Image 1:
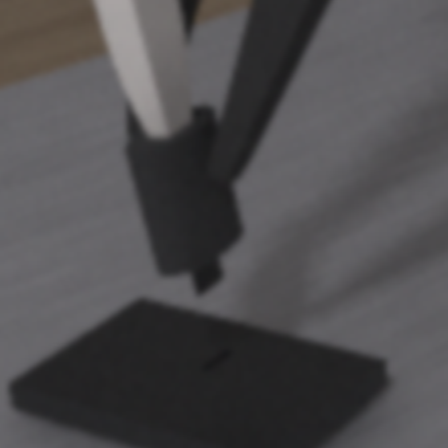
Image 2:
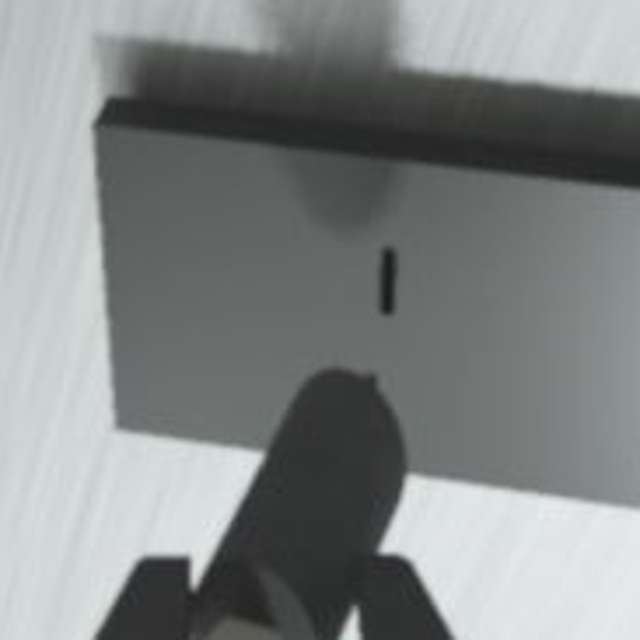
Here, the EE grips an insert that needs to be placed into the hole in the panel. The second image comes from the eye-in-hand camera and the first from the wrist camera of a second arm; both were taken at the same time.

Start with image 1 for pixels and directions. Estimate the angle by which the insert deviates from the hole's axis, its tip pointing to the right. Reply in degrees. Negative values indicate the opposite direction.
8.2
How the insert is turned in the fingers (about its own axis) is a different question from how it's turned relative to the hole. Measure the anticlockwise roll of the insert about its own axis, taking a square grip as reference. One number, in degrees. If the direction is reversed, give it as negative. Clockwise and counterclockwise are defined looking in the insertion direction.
1.4
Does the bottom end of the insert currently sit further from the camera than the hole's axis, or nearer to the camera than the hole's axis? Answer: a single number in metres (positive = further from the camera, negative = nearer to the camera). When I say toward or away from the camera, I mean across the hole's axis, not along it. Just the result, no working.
-0.0020
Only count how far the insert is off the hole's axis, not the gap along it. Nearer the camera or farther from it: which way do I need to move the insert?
Farther from it.
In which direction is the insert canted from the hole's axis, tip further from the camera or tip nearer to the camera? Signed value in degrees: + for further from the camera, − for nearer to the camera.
-2.0
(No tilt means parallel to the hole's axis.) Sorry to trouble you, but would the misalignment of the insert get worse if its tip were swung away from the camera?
No
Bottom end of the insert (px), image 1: (210, 287)
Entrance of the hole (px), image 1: (217, 359)
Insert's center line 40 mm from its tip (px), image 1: (145, 35)
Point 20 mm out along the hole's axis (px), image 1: (206, 243)
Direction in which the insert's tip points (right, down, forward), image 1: [0.22, 0.86, 0.47]
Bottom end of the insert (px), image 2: (371, 402)
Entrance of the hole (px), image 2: (387, 281)
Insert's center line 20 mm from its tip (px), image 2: (282, 587)
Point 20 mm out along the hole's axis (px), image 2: (339, 438)
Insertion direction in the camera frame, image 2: [0.23, -0.58, 0.78]
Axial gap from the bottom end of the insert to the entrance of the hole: 0.0136 m
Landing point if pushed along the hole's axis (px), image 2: (402, 298)
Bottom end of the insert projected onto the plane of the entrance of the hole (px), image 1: (218, 365)
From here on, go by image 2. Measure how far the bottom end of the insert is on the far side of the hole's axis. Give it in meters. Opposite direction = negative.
0.0013
